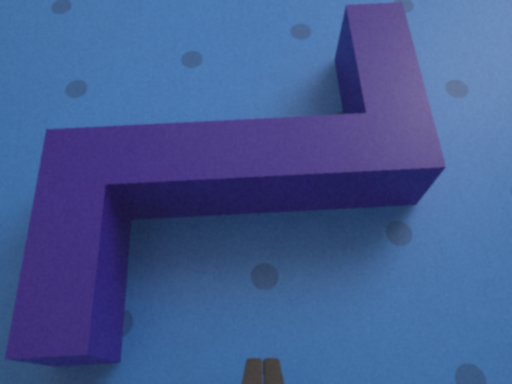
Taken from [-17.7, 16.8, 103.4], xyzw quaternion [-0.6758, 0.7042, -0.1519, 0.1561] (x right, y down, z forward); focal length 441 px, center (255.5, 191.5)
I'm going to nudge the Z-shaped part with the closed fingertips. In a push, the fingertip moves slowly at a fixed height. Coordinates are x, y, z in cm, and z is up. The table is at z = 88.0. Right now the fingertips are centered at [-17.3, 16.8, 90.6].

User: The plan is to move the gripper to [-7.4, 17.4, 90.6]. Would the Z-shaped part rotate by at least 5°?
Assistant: No.
